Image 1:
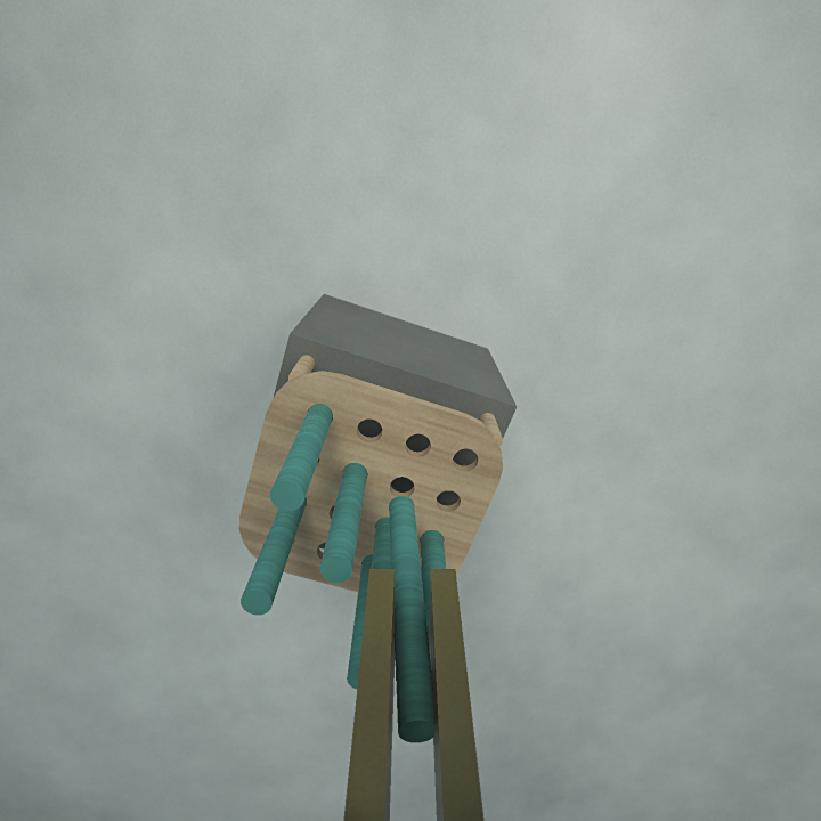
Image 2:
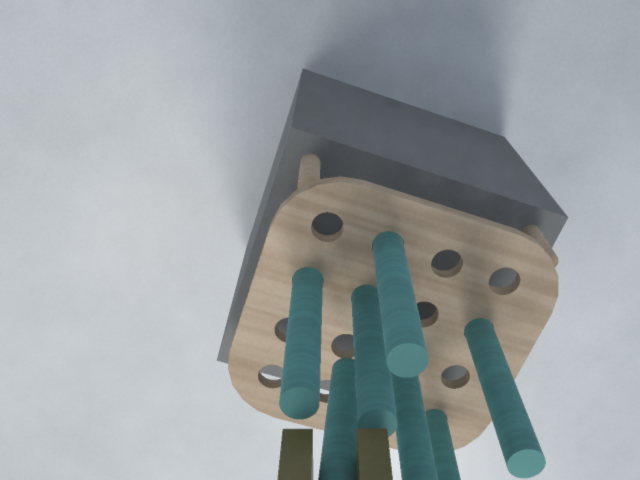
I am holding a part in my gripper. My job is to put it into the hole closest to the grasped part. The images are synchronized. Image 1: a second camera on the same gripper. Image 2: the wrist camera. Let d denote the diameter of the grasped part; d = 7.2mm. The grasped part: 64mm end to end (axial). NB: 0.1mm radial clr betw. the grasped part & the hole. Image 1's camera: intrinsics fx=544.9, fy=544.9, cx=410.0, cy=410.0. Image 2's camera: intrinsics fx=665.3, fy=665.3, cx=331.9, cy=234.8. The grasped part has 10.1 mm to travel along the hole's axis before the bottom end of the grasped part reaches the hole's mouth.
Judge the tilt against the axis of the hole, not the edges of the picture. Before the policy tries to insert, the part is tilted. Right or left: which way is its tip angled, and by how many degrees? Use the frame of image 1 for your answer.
Left, 4 degrees

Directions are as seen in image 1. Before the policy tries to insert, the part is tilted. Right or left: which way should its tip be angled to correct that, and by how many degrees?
Right, 4 degrees

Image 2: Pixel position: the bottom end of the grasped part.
(346, 371)

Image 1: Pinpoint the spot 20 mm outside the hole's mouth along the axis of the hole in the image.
(401, 525)

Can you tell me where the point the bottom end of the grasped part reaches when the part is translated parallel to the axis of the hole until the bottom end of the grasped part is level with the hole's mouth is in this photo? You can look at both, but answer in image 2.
(346, 346)

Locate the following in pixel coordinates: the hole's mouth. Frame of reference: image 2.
(346, 346)

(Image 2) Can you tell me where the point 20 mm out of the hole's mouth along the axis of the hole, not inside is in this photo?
(347, 398)

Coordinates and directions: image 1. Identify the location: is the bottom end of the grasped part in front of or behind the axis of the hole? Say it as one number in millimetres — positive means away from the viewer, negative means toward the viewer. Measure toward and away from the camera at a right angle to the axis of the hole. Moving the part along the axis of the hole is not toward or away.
0

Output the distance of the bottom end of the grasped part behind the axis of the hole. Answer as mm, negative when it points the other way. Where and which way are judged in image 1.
0

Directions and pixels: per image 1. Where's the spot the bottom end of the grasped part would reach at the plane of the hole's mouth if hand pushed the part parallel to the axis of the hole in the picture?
(402, 487)

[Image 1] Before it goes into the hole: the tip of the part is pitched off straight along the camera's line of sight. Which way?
Toward the lens

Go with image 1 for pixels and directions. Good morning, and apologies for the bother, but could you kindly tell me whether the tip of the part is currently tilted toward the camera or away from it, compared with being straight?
Toward

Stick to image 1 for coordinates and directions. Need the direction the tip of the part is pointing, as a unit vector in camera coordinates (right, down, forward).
[-0.06, -0.50, 0.87]

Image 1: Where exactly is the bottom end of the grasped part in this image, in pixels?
(401, 505)

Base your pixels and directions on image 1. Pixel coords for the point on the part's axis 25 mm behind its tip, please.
(406, 571)

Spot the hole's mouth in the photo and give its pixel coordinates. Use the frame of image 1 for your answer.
(402, 487)
